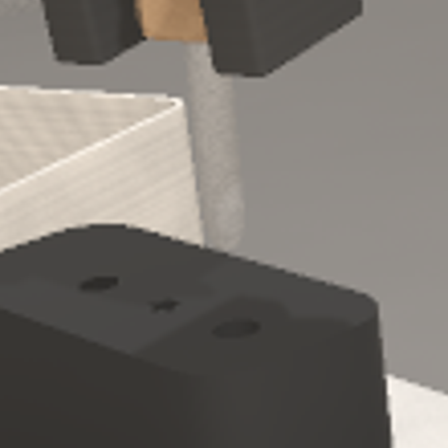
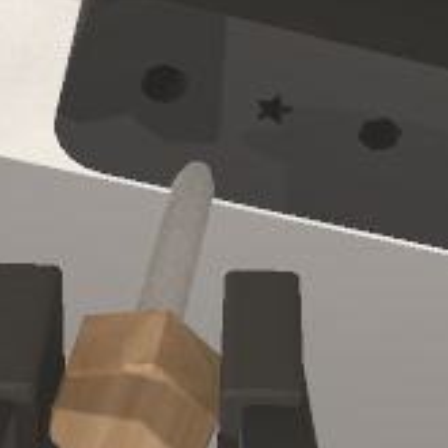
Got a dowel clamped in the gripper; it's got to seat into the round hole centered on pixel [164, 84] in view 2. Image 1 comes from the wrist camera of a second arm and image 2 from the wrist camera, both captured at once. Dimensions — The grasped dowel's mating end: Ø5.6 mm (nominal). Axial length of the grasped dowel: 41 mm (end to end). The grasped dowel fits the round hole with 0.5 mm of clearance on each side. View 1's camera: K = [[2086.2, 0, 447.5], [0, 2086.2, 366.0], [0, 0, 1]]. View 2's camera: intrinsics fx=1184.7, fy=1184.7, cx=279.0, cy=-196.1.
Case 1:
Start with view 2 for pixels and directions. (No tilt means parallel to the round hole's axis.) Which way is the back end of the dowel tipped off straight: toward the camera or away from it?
The back end is tipped toward the camera.
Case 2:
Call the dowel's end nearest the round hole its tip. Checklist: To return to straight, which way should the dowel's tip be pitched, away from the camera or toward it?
The tip should be pitched 5° toward the camera.
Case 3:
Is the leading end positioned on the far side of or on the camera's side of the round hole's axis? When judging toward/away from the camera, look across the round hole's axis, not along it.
far side
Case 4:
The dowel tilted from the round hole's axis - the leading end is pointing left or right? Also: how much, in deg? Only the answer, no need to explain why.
7° right
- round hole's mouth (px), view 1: (236, 329)
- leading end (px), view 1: (226, 243)
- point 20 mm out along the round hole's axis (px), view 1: (216, 186)
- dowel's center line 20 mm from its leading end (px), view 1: (213, 108)
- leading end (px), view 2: (197, 171)
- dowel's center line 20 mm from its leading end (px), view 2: (168, 282)
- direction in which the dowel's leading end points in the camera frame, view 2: [0.11, -0.37, 0.92]
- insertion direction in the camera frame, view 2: [-0.01, -0.47, 0.88]
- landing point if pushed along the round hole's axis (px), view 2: (201, 123)
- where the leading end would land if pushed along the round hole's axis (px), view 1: (235, 306)
